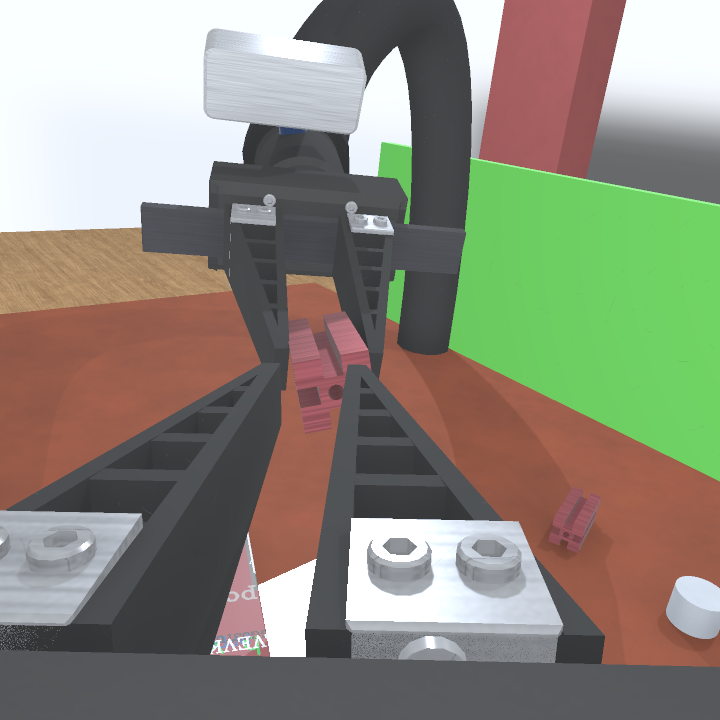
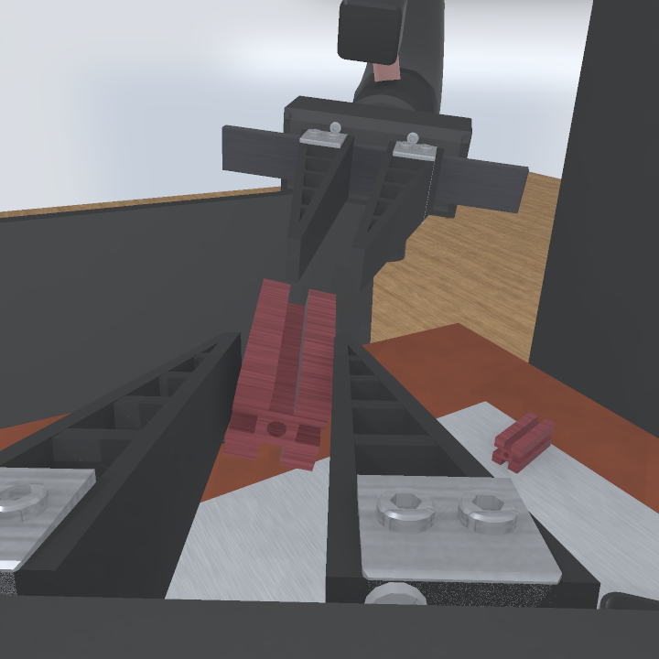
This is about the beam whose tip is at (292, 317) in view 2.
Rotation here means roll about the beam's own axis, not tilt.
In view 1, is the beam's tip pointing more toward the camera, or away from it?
Toward
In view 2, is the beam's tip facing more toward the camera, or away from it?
Away
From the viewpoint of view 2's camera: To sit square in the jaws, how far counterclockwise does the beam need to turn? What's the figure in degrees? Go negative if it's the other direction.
+13
